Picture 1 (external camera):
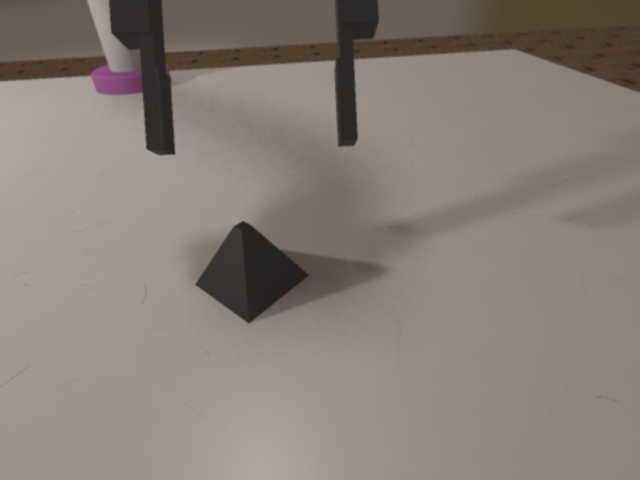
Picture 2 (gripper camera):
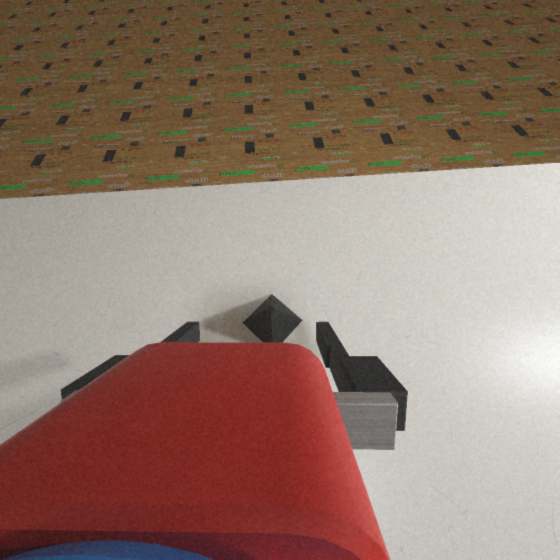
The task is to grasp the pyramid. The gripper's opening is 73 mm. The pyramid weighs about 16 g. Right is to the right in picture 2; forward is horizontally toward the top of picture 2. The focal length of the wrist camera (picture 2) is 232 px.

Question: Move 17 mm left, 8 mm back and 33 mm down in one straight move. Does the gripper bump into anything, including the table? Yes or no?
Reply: No

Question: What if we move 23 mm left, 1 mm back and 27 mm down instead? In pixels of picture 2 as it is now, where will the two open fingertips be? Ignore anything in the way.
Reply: (180, 341) and (279, 341)

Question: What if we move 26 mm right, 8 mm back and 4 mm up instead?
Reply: (239, 342) and (362, 343)
